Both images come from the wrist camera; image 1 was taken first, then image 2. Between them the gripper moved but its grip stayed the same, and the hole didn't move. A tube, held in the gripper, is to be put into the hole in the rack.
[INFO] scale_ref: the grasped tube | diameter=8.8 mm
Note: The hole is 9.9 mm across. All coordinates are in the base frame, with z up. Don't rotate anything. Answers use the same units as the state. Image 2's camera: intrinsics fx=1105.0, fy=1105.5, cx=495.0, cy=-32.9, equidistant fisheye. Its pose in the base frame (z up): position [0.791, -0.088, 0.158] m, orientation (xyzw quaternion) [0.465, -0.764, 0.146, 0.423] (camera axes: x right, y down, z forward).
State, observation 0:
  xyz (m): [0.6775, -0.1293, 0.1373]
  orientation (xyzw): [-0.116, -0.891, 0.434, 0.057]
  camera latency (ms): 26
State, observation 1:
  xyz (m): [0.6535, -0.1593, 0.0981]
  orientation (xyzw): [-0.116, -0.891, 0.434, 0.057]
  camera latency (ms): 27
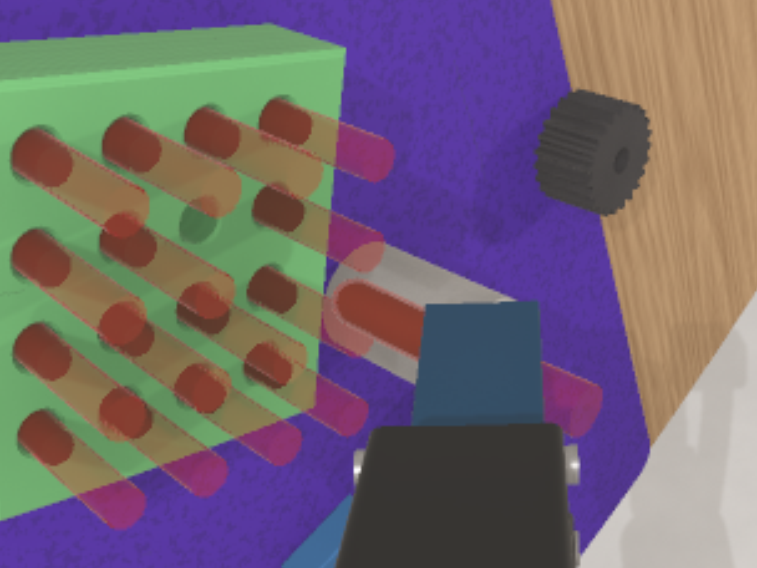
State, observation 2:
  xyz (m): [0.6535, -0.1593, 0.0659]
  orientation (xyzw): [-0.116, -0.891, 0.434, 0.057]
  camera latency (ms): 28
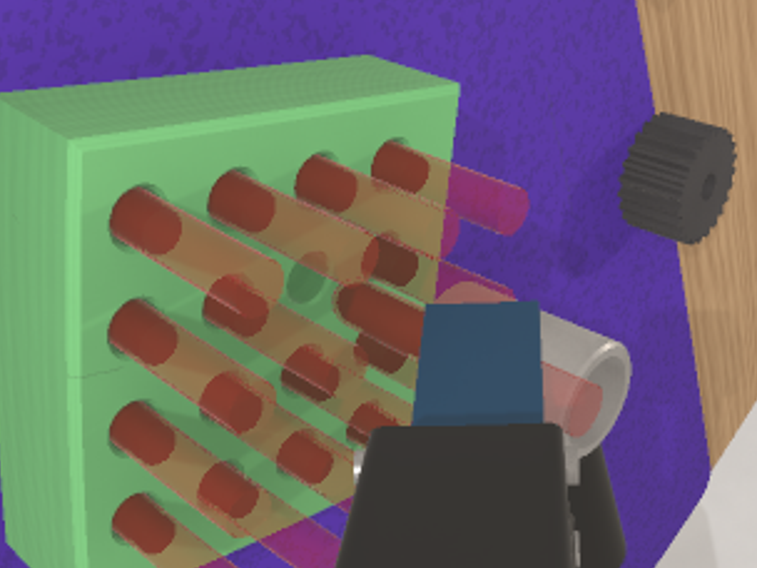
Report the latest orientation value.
[-0.116, -0.891, 0.434, 0.057]
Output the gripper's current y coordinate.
-0.1593 m
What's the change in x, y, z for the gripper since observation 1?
[0.0000, 0.0000, -0.0322]
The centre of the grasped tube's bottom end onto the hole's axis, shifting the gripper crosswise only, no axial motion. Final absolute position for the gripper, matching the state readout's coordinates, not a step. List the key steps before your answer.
Now at [0.6535, -0.1593, 0.0659]
Move by [0.0000, 0.0001, 0.0000]
x: 0.6535 + 0.0000 = 0.6535
y: -0.1593 + 0.0001 = -0.1592
z: 0.0659 + 0.0000 = 0.0659
=> [0.6535, -0.1592, 0.0659]
